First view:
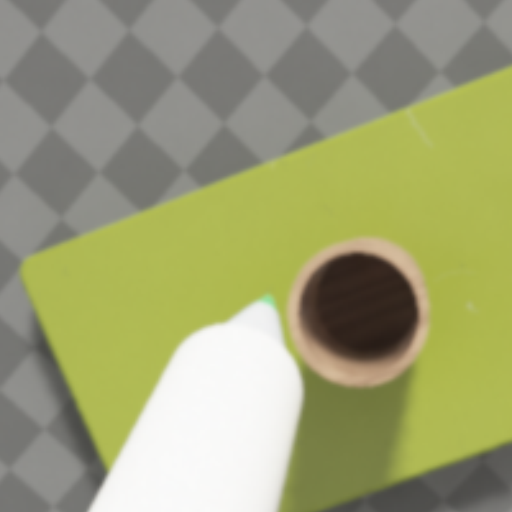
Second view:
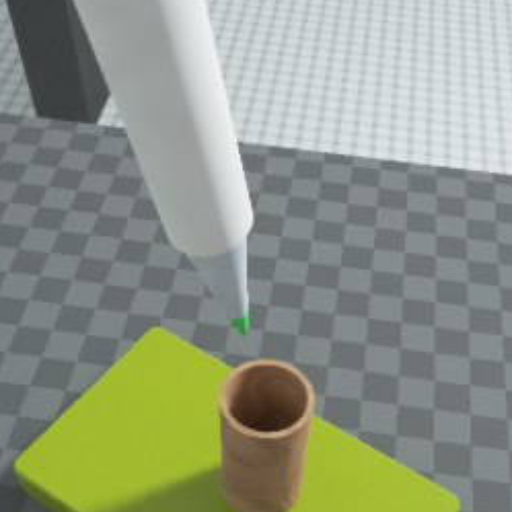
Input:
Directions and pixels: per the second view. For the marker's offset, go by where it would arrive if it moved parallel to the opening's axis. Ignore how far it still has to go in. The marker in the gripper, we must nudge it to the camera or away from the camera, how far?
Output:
To the camera, 12.3 mm.
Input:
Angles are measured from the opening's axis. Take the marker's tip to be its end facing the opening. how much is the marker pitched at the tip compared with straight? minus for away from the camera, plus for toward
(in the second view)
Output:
-8°
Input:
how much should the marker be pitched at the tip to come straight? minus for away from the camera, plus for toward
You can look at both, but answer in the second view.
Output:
+8°
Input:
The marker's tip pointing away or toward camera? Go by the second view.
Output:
away
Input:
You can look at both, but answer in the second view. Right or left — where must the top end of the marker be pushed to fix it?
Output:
It must be pushed to the right.
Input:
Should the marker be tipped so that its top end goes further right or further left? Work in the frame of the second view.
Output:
right
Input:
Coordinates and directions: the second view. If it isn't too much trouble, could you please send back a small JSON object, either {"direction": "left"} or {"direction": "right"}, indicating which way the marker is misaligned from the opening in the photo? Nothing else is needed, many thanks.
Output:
{"direction": "left"}
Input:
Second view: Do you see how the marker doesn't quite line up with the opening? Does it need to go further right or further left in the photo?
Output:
It needs to go further right.
